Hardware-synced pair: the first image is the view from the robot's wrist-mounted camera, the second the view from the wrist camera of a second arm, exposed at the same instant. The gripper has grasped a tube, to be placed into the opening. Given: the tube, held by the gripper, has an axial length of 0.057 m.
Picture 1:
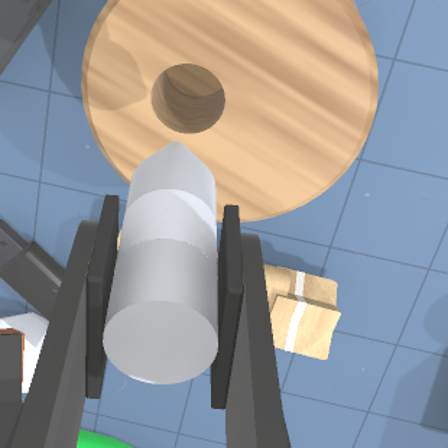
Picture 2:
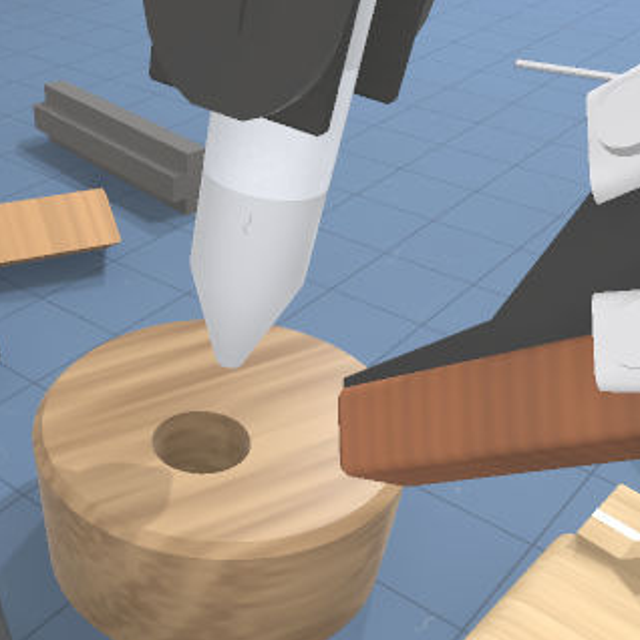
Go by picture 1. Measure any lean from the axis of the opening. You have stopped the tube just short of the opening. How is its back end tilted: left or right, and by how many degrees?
Right, 5.8°
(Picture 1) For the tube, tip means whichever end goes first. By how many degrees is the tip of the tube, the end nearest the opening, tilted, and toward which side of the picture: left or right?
5.8° to the left
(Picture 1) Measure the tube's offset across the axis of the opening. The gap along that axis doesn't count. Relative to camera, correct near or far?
Near
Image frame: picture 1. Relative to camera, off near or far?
Far
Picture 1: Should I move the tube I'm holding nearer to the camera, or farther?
I should move it nearer.
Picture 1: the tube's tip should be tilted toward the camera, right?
no
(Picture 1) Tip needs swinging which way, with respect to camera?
Away from the camera.
